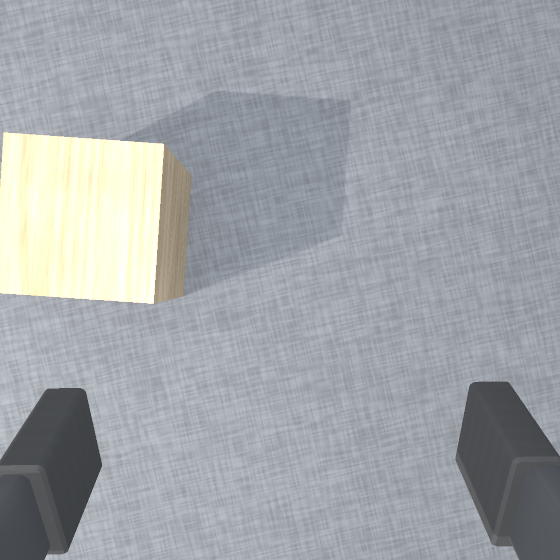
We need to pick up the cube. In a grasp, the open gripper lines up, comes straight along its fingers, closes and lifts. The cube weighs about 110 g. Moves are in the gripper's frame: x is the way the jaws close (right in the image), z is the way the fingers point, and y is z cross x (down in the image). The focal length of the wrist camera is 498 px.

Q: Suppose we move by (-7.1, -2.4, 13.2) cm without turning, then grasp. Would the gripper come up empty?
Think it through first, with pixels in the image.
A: Open fingertips: (13, 153) and (181, 151)
Their height above the table: 3.6 cm
Way in: clear.
The fingers overlap it by 2.7 cm from their tips.
Width at the pads: 5.7 cm
Once gripped, the pads press on it head-on.
Weight: about 110 g
Center of mass: (106, 225)
The pads can hold that.
Answer: No
